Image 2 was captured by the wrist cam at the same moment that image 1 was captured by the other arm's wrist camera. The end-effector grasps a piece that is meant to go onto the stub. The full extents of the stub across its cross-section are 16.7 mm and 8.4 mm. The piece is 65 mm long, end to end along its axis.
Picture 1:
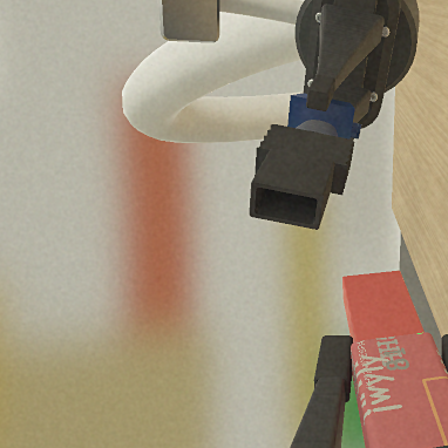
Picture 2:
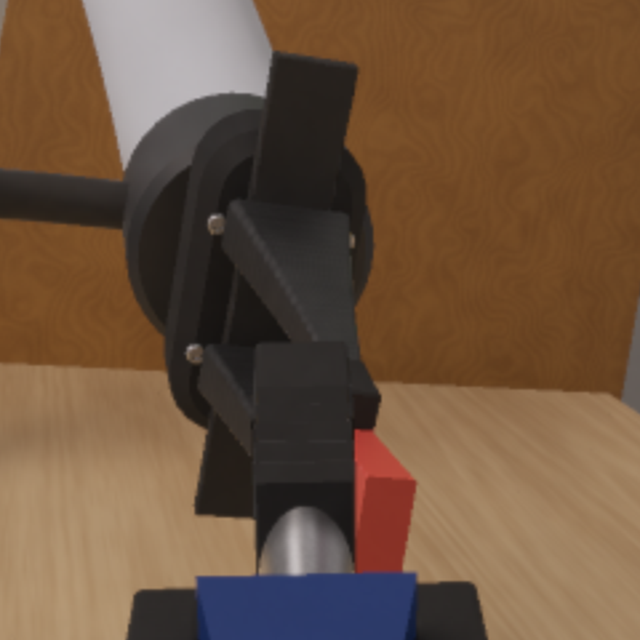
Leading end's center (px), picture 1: (285, 206)
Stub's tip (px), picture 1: (371, 286)
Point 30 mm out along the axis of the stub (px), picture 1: (358, 239)
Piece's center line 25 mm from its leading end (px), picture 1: (303, 166)
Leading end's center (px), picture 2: (302, 408)
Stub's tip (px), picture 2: (383, 528)
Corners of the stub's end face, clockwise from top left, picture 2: (366, 475), (417, 480), (400, 579), (350, 576)
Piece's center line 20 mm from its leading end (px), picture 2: (304, 485)
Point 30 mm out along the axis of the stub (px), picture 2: (440, 606)
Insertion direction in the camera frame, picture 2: [-0.21, -0.20, 0.96]
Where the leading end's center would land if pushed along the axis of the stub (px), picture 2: (281, 380)
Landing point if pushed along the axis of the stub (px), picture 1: (286, 230)
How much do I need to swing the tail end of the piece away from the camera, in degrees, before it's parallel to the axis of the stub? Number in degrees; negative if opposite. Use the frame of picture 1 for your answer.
7
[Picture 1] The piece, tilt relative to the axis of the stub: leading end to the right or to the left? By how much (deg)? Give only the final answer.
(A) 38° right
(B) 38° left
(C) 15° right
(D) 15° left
D
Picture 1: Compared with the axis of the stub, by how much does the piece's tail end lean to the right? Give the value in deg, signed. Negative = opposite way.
15
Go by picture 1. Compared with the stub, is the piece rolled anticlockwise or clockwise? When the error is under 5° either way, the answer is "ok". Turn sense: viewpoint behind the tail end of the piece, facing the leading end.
Anticlockwise
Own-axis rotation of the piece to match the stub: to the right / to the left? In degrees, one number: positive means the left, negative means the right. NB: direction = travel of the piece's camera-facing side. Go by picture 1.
11
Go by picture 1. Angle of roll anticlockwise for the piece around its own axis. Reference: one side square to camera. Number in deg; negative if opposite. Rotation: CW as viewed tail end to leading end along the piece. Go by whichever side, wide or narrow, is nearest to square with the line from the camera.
-14
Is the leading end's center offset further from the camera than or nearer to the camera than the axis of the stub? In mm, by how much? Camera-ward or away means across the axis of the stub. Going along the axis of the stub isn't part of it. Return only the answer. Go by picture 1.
22.1 mm nearer
